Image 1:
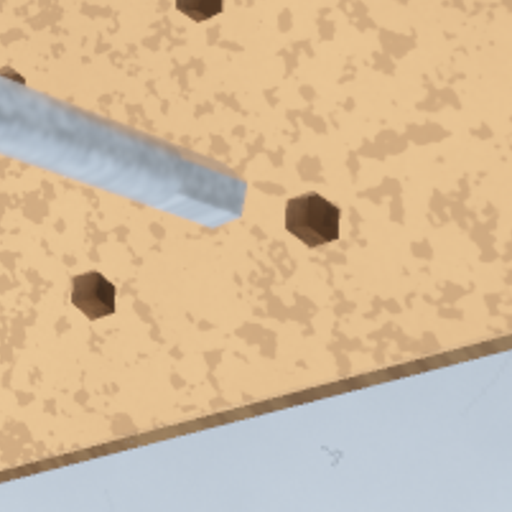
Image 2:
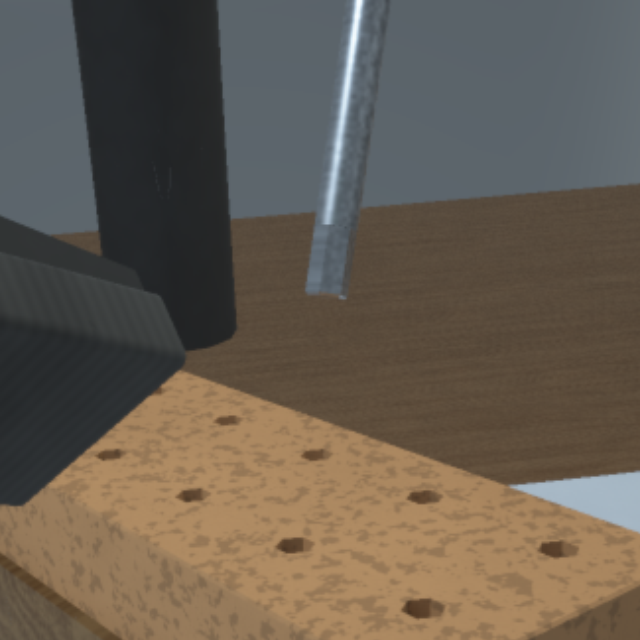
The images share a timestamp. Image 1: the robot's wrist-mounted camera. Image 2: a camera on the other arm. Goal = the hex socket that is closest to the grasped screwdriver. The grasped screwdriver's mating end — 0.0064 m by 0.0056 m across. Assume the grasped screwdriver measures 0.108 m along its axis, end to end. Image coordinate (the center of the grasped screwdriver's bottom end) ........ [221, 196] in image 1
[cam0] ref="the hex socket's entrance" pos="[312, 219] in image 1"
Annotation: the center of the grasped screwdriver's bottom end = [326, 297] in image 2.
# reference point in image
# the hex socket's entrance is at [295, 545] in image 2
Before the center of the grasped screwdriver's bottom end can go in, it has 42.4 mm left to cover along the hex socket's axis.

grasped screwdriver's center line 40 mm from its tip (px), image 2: [366, 15]
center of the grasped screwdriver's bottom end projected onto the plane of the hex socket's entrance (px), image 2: [334, 554]
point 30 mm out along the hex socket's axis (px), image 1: [214, 236]
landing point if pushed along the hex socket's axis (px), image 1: [360, 179]
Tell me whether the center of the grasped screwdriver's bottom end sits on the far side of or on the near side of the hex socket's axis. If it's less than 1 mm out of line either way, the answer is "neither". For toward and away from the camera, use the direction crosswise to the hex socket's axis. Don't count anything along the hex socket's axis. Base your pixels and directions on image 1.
near side
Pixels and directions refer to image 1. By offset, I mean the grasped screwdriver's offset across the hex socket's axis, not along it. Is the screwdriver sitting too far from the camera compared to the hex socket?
No
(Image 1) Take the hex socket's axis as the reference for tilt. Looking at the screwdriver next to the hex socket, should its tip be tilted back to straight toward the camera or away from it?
Its tip should be tilted back away from the camera.
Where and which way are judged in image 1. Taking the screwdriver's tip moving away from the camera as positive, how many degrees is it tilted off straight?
-11°
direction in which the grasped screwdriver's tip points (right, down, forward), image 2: [-0.14, 0.98, 0.15]
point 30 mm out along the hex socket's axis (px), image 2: [287, 371]
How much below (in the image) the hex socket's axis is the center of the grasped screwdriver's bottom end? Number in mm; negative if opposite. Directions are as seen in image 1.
-4
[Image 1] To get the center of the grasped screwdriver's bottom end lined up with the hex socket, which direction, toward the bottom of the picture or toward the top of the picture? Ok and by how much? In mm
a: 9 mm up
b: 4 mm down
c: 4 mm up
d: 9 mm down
b
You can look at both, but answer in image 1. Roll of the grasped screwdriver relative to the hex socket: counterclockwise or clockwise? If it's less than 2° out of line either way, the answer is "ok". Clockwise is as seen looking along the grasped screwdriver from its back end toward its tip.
ok
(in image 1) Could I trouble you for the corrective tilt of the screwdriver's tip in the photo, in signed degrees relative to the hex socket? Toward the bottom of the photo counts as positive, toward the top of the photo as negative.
-18°
